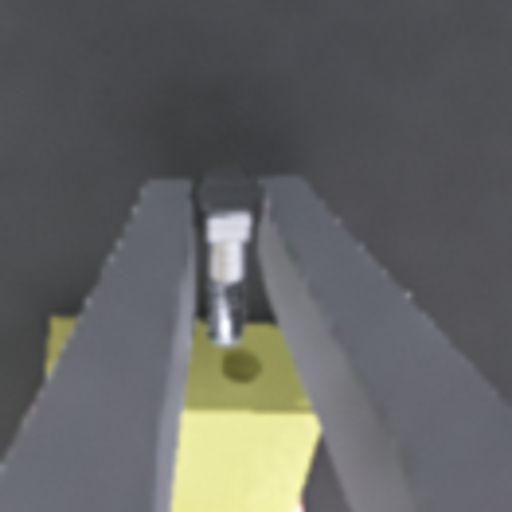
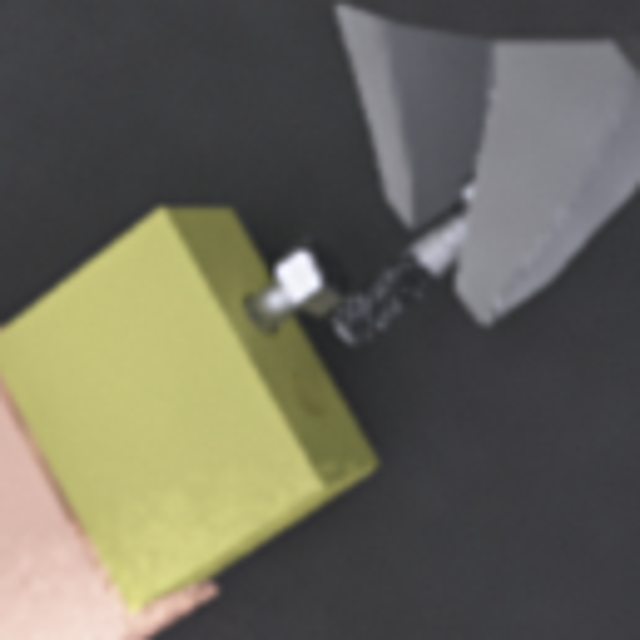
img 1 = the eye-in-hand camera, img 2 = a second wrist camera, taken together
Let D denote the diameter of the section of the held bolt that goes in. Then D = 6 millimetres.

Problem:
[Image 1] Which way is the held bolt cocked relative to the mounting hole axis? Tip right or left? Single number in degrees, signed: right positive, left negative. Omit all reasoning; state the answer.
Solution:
5.6
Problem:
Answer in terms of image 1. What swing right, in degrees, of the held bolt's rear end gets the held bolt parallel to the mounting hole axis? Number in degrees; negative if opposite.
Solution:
5.6
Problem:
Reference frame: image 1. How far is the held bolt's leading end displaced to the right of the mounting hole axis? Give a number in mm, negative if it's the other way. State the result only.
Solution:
-3.6
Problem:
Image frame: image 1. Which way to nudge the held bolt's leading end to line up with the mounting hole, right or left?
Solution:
Right
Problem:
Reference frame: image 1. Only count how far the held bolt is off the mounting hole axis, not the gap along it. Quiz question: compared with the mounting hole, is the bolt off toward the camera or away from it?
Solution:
Toward it
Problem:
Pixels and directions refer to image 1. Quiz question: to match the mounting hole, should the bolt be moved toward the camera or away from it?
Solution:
Away from it
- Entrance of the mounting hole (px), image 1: (240, 365)
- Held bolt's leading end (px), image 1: (225, 332)
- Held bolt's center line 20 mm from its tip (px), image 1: (226, 249)
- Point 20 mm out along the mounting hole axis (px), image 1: (256, 290)
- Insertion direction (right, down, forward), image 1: [-0.09, 0.69, 0.72]
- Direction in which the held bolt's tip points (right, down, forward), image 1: [0.01, 0.69, 0.73]
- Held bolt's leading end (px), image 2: (348, 329)
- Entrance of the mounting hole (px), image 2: (307, 396)
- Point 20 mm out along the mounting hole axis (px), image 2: (413, 323)
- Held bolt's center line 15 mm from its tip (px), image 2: (424, 263)
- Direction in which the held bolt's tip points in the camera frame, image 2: [-0.73, 0.61, 0.29]
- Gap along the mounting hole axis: 12.1 mm
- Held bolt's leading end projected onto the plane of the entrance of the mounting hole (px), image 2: (285, 373)
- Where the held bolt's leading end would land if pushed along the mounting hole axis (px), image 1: (216, 376)
